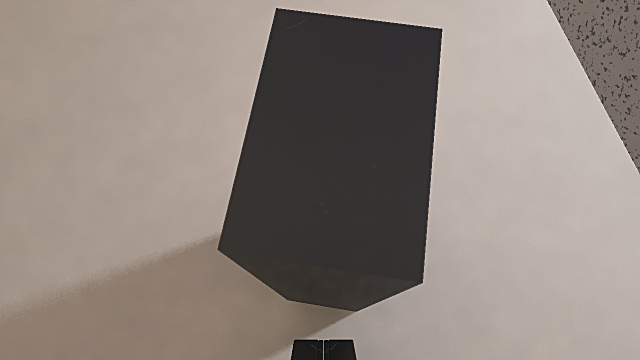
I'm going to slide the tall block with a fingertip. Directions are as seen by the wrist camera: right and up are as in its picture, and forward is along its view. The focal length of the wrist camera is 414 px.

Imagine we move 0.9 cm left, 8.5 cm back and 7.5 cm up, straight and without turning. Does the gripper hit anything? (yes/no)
yes
